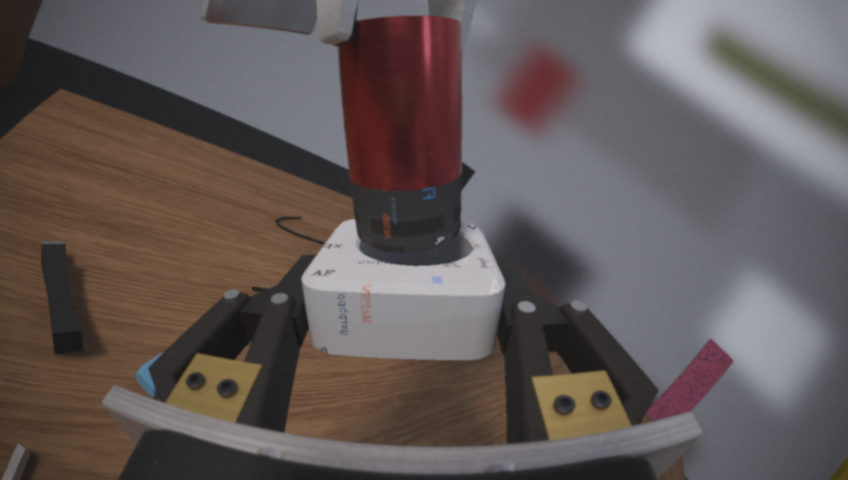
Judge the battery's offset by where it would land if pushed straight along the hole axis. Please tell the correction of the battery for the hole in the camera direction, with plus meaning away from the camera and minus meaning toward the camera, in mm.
-2 mm

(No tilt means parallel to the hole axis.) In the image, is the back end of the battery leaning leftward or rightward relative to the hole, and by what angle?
Leftward, 3°

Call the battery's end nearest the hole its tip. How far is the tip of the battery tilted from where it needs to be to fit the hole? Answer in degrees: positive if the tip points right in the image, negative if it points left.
+3°

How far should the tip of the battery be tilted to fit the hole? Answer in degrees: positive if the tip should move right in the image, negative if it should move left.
-3°

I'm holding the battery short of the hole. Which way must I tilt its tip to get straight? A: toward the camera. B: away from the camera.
A

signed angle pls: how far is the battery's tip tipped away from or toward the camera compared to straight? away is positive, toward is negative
+9°

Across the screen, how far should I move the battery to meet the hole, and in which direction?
2 mm to the right

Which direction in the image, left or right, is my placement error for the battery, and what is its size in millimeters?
Left, 2 mm

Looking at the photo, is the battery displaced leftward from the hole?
Yes
